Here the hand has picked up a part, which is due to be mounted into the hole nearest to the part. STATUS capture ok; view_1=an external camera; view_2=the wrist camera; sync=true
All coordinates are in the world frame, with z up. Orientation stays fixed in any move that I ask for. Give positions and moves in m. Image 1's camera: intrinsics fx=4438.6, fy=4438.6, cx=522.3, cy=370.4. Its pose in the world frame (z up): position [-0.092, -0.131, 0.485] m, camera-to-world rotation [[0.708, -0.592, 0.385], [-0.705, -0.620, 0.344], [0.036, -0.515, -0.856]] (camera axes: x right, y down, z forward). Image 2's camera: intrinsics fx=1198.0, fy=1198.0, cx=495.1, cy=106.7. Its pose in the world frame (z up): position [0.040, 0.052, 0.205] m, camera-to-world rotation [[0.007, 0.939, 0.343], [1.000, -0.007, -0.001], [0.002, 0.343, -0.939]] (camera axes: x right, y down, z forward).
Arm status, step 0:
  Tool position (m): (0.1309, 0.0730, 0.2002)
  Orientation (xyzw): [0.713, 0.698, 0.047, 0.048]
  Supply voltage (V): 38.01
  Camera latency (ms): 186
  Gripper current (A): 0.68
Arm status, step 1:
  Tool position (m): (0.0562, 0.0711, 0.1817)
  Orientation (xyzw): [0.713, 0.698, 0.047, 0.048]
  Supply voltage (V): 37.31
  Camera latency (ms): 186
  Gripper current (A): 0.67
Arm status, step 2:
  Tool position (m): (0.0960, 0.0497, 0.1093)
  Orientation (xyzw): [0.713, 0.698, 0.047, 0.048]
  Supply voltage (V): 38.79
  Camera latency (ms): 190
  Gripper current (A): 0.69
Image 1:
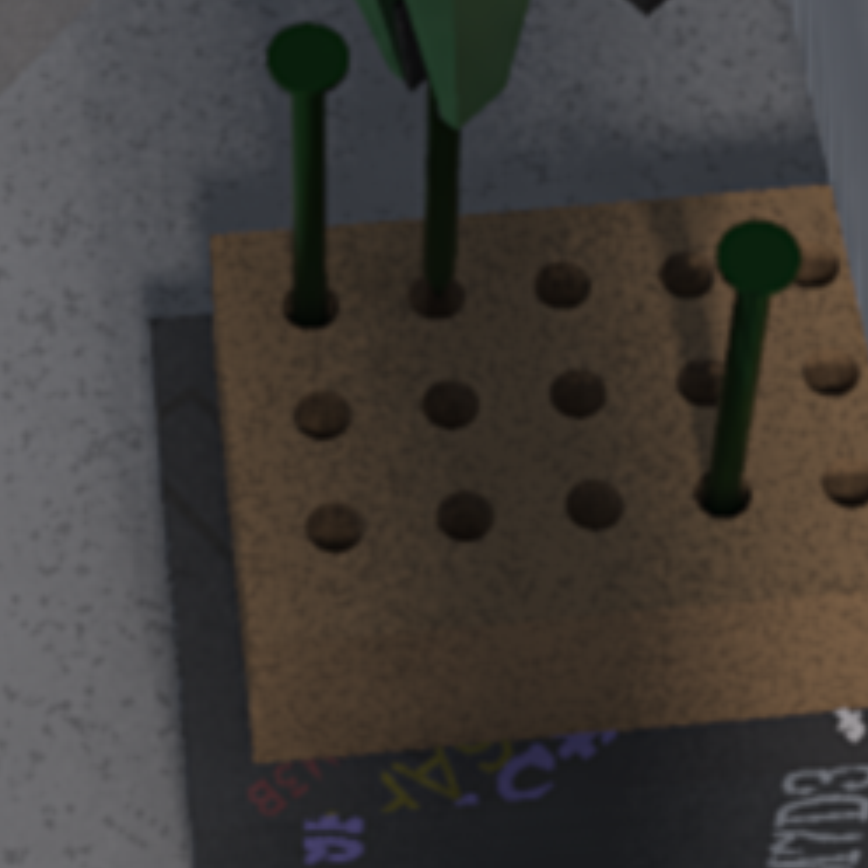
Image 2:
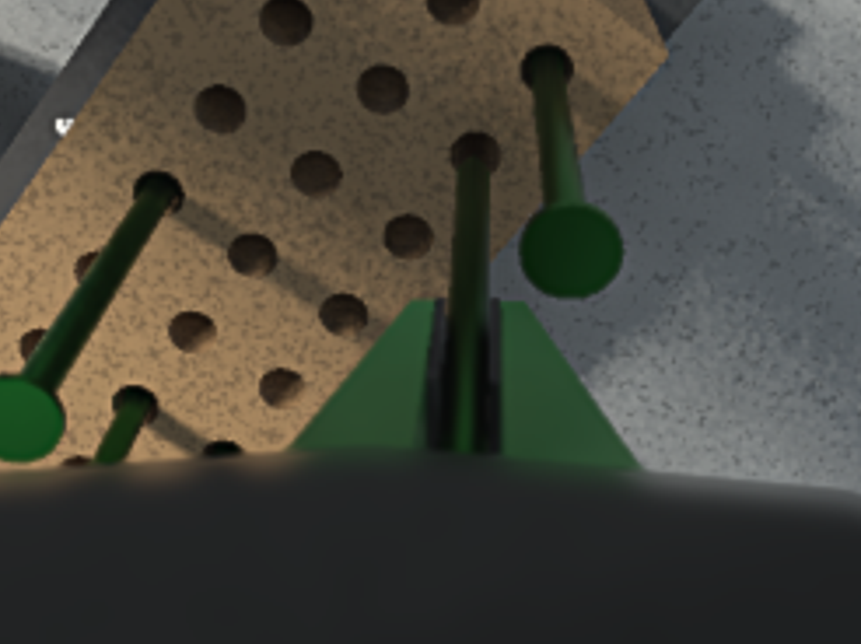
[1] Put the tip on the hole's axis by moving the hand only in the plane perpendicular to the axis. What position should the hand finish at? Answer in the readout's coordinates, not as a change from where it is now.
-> (0.0960, 0.0499, 0.1093)
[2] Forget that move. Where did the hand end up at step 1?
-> (0.0562, 0.0711, 0.1817)
